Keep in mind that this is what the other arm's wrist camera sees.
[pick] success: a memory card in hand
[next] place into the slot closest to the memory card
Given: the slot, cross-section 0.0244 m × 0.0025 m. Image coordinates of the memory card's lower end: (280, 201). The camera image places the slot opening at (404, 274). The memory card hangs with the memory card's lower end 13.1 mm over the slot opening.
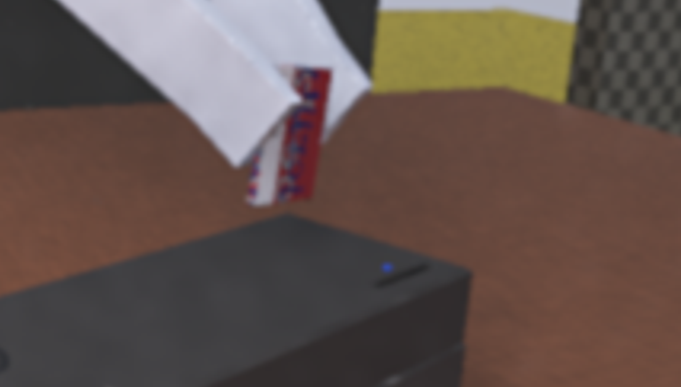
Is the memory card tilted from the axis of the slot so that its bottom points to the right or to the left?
Left
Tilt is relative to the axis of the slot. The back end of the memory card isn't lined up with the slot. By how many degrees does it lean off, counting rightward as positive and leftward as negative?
+4°
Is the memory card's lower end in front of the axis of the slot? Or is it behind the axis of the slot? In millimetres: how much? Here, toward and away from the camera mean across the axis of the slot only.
Hard to tell from this view: somewhere between 3.0 mm in front and 7.0 mm behind. I'd look again from closer, or from another side.
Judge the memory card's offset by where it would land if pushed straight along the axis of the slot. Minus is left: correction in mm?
30.1 mm
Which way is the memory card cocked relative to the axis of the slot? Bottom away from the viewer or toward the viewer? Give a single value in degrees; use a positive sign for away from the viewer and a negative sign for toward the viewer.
-6
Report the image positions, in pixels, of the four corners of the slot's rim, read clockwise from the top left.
(370, 284), (426, 261), (436, 264), (379, 287)
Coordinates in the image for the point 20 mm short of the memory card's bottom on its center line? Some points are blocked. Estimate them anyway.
(294, 117)
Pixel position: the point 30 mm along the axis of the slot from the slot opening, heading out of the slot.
(418, 148)
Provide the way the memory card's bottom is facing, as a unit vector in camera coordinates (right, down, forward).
[-0.15, 0.98, 0.15]
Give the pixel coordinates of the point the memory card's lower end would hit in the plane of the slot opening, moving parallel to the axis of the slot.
(275, 254)
